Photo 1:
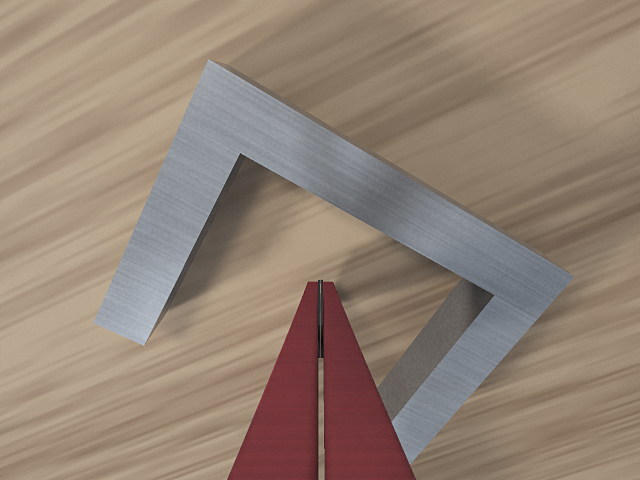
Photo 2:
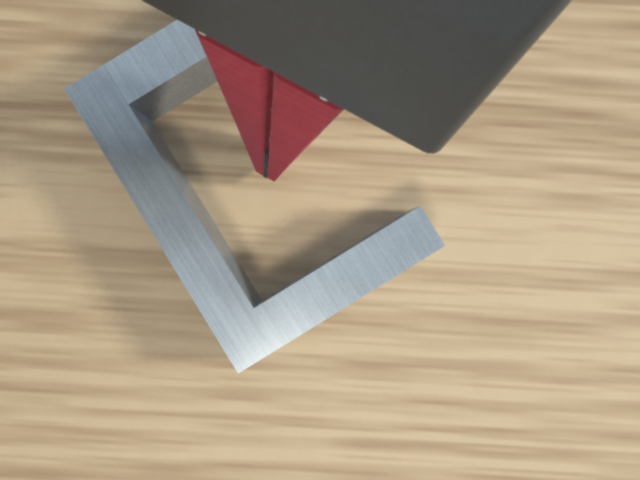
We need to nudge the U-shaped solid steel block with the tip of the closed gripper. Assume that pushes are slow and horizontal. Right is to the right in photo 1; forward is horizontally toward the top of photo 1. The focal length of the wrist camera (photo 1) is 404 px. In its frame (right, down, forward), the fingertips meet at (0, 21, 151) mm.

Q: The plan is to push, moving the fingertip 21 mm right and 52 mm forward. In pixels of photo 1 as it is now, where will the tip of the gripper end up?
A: (383, 155)

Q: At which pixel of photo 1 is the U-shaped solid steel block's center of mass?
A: (346, 256)

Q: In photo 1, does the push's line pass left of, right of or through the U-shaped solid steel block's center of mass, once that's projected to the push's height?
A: Through it

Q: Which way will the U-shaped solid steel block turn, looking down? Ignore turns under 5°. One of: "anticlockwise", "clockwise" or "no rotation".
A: no rotation
